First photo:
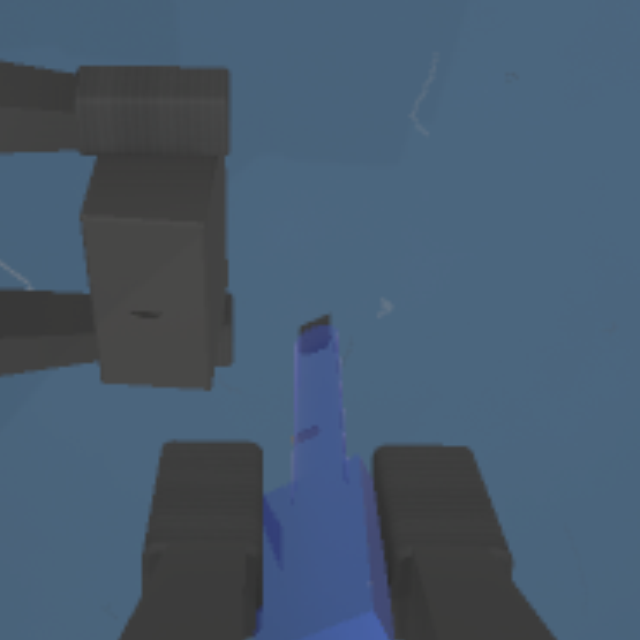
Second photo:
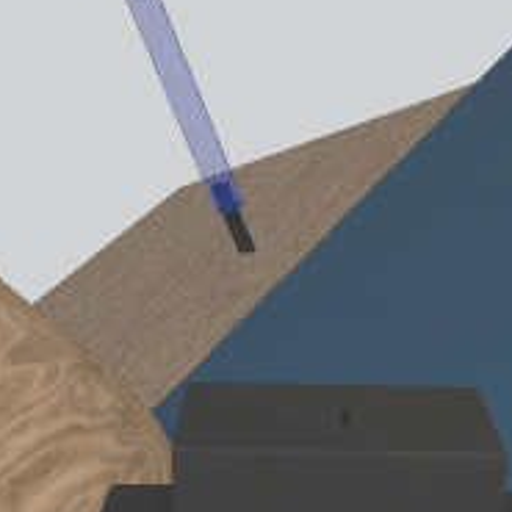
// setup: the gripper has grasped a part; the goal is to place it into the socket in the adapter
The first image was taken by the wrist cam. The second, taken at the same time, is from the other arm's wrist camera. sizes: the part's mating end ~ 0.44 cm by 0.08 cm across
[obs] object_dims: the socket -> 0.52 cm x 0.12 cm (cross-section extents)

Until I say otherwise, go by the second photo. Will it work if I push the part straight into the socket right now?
Not yet. Tilt the part's tail end 23° to the right and 2° toward the viewer, pivoting on its tip. Turn it 28° clockwise, as seen from its tail end. Shift the part 11.4 mm to the right and 24.0 mm toward the viewer. Then guide it straight in.
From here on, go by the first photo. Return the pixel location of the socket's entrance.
(146, 315)
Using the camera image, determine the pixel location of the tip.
(315, 322)
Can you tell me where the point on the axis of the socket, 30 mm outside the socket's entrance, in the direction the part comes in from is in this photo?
(110, 482)
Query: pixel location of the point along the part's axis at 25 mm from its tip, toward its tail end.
(318, 405)
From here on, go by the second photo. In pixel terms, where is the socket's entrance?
(345, 416)
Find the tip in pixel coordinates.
(248, 251)
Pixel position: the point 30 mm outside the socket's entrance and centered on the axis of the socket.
(362, 115)
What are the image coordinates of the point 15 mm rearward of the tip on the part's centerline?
(198, 131)
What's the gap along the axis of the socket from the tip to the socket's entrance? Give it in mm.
10.3 mm
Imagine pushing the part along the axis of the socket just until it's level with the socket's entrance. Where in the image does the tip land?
(248, 332)
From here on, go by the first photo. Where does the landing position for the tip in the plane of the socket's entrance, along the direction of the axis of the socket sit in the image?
(320, 268)
